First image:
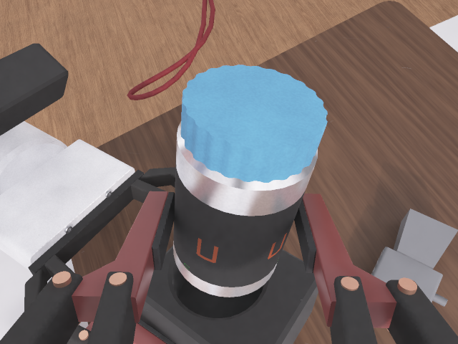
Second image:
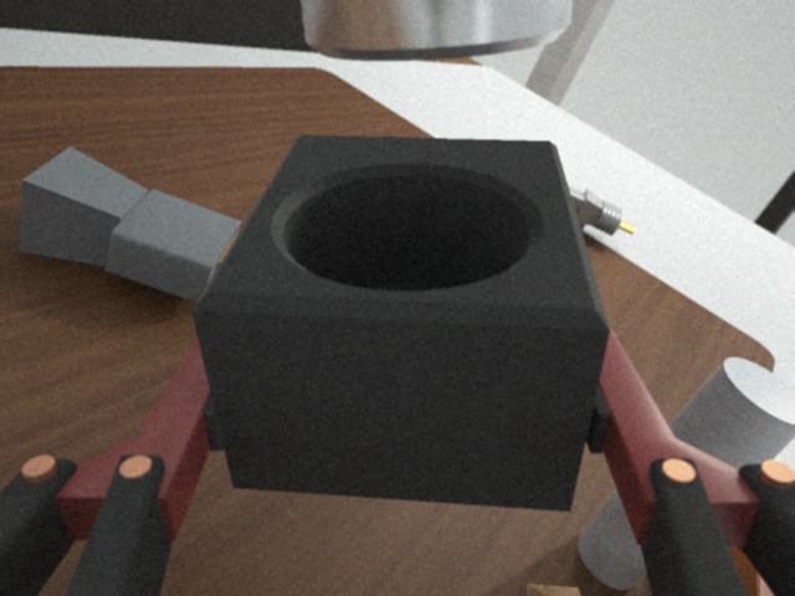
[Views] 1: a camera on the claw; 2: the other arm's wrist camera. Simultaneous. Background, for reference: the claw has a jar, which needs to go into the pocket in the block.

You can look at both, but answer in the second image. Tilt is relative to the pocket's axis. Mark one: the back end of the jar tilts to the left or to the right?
left

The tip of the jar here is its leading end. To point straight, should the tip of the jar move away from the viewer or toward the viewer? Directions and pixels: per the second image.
away

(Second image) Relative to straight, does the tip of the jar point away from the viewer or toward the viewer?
toward

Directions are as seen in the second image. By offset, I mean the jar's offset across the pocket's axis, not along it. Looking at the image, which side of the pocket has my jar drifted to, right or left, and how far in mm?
Right, 5.1 mm

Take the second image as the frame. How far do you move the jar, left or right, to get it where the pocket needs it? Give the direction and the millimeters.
5.1 mm left

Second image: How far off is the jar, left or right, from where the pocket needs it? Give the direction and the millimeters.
5.1 mm right

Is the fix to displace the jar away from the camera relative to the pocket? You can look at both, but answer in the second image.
No
